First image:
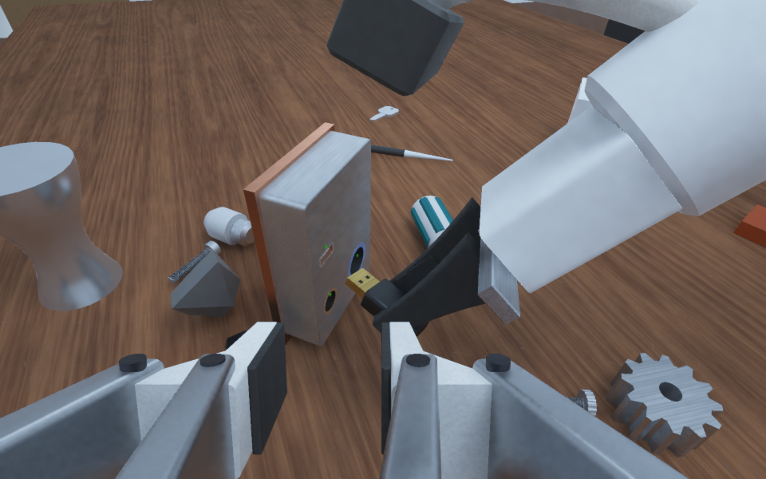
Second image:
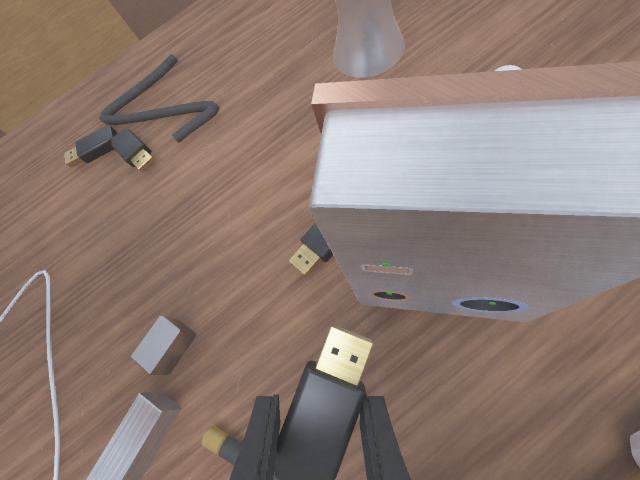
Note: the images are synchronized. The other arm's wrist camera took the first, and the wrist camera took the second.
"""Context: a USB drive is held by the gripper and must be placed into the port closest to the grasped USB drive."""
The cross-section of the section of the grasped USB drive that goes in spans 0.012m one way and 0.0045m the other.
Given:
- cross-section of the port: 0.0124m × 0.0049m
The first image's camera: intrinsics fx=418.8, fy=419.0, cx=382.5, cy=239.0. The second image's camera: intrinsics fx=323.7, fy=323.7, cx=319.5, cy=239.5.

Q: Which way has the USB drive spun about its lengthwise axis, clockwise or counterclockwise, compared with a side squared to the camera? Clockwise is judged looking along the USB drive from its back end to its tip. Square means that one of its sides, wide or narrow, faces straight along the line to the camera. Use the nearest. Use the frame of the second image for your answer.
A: Clockwise
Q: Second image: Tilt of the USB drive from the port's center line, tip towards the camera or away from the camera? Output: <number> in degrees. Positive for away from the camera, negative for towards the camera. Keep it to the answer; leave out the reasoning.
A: -14
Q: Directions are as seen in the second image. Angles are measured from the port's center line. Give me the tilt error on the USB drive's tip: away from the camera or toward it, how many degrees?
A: Toward the camera, 14°
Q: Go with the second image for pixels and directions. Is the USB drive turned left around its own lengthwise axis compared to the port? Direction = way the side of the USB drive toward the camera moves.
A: No
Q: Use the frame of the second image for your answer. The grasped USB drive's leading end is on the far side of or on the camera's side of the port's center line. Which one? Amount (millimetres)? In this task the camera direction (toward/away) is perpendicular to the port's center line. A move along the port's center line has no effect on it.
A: Far side, 1 mm
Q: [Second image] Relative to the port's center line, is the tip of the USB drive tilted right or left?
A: Right
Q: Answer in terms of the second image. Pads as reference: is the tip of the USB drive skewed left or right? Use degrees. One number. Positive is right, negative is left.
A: 21
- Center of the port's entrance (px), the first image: (326, 254)
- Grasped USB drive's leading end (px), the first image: (353, 275)
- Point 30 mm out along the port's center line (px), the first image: (382, 271)
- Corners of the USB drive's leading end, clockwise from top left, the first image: (347, 277), (362, 267), (360, 274), (344, 284)
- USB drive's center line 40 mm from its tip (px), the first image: (420, 329)
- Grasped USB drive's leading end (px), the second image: (351, 332)
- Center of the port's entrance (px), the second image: (386, 269)
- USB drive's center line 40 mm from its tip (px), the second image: (298, 477)
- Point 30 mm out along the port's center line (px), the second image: (377, 382)
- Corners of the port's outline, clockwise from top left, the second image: (364, 265), (409, 268), (408, 273), (365, 270)
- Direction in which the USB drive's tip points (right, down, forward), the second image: [0.36, -0.93, 0.07]
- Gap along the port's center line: 19 mm
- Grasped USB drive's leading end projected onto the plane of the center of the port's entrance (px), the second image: (359, 267)
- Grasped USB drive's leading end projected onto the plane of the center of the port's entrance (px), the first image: (318, 264)
